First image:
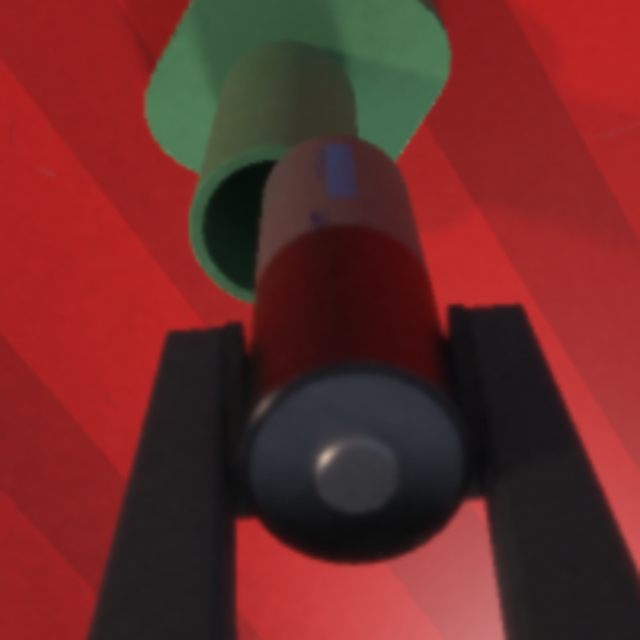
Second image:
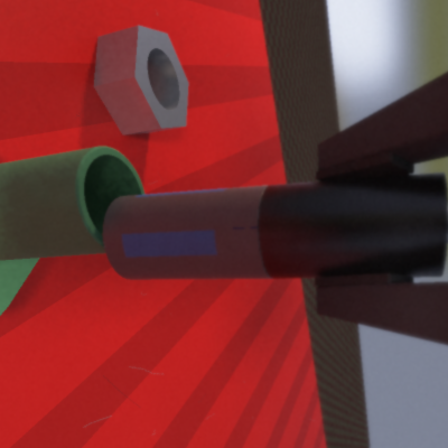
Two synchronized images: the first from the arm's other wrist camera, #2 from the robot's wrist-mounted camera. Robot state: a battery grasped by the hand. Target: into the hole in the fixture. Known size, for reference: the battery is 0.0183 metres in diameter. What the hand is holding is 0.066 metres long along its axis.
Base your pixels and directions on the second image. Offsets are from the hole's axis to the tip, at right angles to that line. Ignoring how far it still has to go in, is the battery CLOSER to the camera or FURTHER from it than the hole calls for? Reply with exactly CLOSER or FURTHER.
FURTHER
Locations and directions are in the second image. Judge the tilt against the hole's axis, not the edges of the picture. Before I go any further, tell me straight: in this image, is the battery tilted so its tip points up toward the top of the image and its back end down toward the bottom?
Yes
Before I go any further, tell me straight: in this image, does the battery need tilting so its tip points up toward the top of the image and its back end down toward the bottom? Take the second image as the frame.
No
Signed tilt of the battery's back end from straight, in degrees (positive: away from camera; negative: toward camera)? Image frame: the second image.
+3°
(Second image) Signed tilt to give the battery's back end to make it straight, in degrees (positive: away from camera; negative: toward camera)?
-3°
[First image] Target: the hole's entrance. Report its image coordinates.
(276, 230)
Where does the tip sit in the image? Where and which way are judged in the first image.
(336, 204)
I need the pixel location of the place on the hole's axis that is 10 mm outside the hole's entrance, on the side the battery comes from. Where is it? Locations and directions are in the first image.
(273, 263)
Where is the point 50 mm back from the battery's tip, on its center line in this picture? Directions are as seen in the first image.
(350, 383)
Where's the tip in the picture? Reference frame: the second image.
(128, 238)
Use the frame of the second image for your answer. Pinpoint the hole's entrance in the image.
(116, 200)
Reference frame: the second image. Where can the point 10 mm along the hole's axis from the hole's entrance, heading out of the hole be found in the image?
(155, 195)
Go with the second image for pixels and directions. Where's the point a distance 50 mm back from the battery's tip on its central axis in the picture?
(357, 229)
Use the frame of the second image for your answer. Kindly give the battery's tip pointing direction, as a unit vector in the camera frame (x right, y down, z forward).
[-0.96, -0.01, 0.30]
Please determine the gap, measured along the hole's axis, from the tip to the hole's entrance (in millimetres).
1 mm
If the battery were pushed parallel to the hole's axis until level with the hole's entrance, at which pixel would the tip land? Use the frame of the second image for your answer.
(126, 238)
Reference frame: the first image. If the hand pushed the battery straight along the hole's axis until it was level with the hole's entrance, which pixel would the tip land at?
(336, 202)
